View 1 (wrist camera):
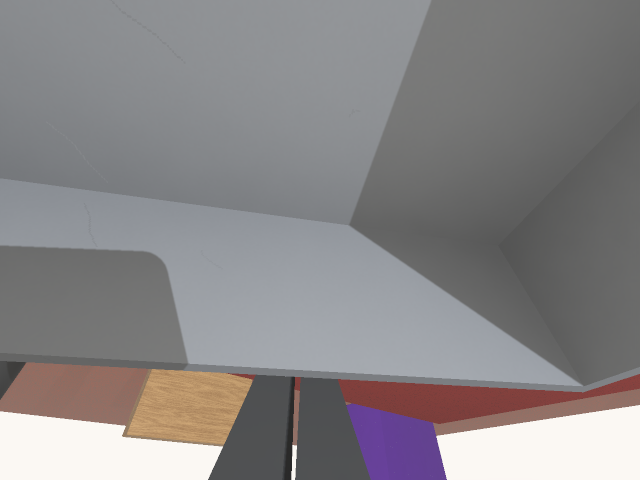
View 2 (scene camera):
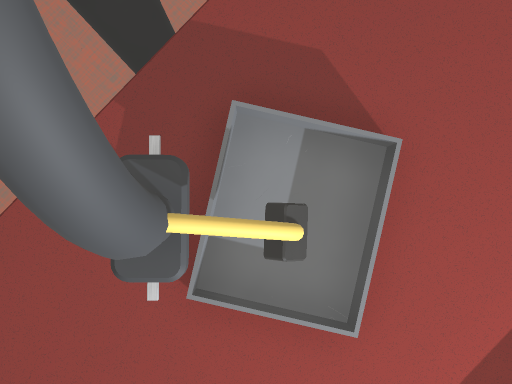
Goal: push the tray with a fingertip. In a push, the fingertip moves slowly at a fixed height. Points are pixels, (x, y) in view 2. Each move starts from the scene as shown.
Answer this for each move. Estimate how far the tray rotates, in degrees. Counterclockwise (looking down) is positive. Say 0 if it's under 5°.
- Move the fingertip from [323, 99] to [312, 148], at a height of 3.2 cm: 0
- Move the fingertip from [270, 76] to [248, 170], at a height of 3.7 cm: 17
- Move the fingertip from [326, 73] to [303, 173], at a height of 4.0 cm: 0
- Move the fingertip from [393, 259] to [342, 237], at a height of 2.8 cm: 0
